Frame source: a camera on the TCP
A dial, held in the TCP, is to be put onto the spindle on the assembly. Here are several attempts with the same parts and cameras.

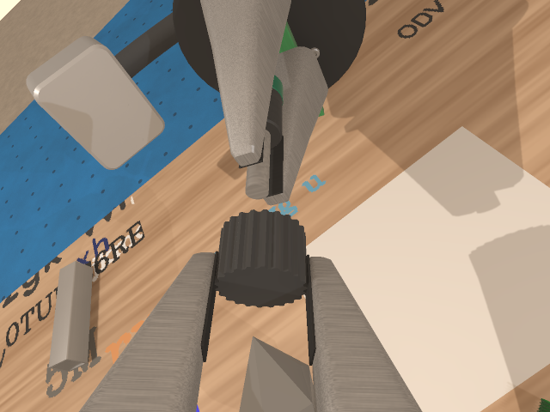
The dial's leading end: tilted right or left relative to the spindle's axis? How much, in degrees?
0 deg
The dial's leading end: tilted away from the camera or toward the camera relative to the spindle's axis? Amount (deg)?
0 deg

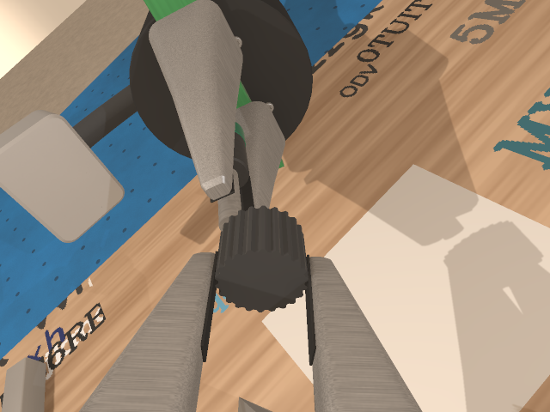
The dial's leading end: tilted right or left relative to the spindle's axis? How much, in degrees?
Right, 6 deg
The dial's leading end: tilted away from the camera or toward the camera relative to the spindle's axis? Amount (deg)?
Away, 3 deg

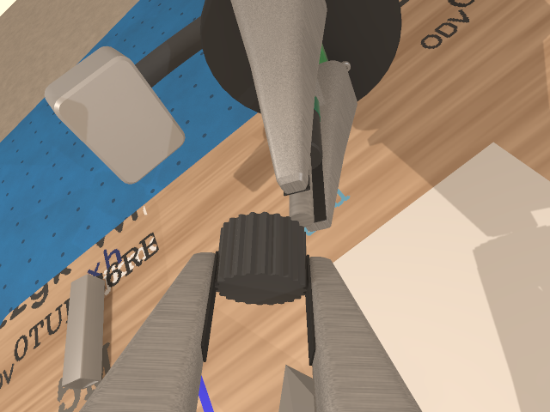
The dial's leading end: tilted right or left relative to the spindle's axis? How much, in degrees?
0 deg
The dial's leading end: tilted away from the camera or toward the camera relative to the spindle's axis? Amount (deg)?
Toward, 6 deg

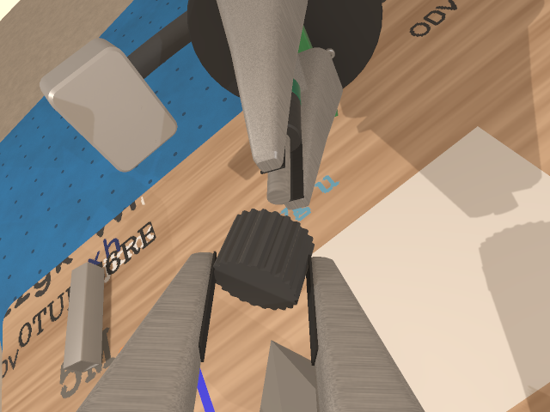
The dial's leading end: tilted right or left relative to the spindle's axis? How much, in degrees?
Right, 17 deg
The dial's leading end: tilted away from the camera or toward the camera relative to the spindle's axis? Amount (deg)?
0 deg

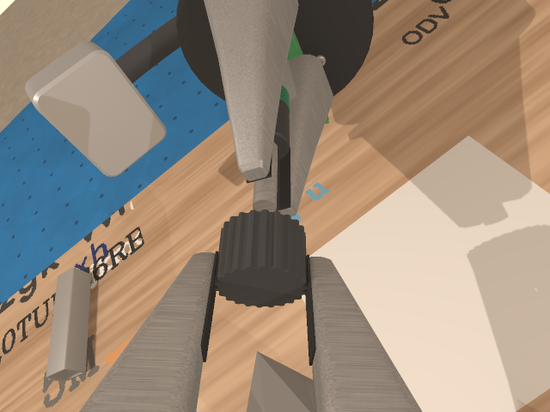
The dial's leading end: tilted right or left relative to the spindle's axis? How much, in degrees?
0 deg
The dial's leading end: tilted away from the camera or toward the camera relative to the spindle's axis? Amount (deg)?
0 deg

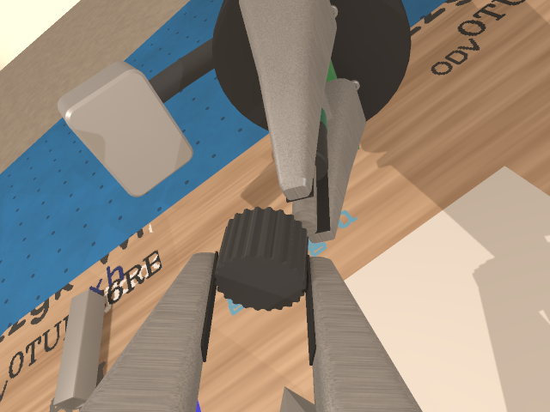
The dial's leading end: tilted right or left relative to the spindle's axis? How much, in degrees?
Right, 2 deg
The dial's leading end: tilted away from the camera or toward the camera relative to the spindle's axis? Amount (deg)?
Away, 5 deg

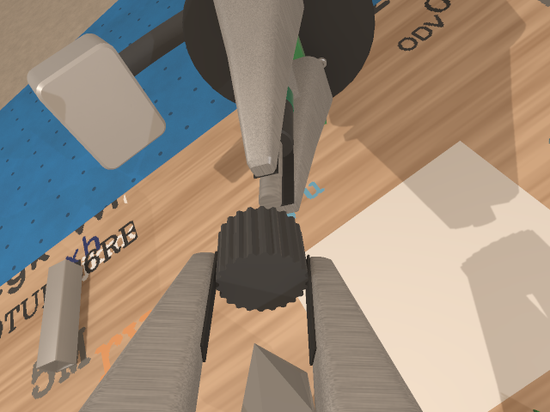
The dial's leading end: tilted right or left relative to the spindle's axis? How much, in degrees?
Left, 4 deg
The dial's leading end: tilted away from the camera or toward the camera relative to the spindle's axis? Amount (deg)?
Away, 12 deg

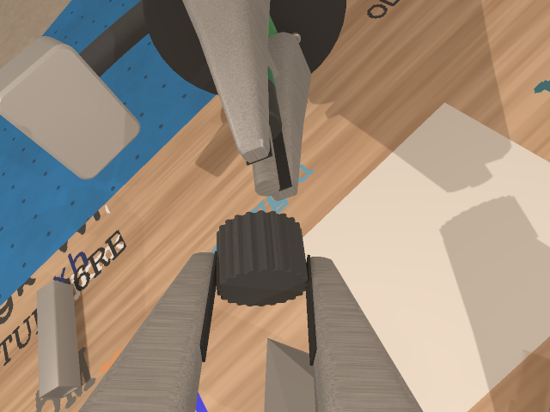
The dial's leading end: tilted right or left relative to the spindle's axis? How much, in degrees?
Right, 2 deg
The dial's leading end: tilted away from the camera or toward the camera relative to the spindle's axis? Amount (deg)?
Toward, 2 deg
